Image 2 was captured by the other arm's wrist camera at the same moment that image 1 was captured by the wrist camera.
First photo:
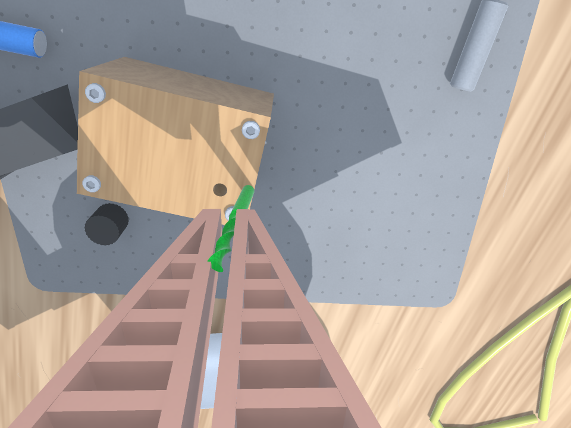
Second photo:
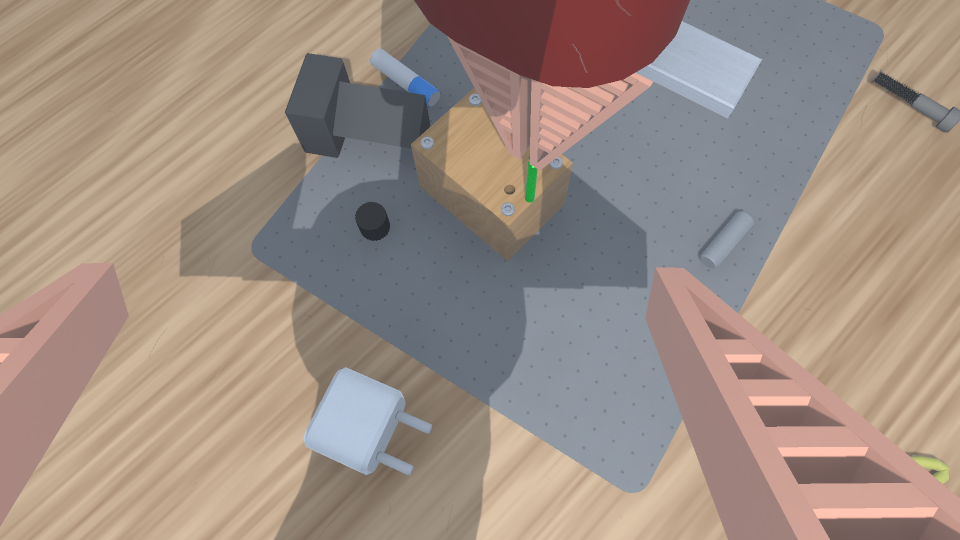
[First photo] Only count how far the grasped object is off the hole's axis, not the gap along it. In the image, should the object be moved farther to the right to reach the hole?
No

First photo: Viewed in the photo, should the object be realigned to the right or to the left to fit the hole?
Left

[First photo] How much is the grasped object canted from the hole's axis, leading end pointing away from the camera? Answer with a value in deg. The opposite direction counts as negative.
5

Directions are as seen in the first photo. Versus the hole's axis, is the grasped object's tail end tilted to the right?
No

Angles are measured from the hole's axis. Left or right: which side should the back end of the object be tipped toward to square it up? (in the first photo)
Right
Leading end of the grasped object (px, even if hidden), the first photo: (248, 190)
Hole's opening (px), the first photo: (220, 189)
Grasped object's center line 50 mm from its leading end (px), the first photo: (222, 250)
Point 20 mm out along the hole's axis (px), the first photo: (211, 215)
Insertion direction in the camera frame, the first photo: [0.00, -0.44, 0.90]
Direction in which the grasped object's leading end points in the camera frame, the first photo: [0.05, -0.34, 0.94]
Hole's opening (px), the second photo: (509, 189)
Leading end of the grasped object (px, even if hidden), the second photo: (529, 199)
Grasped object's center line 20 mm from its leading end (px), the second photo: (532, 172)
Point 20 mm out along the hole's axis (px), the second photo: (510, 167)
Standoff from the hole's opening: 0.4 mm
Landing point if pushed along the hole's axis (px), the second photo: (529, 199)
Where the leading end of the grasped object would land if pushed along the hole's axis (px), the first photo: (248, 190)

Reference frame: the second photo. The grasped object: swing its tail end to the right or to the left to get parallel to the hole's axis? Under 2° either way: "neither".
neither
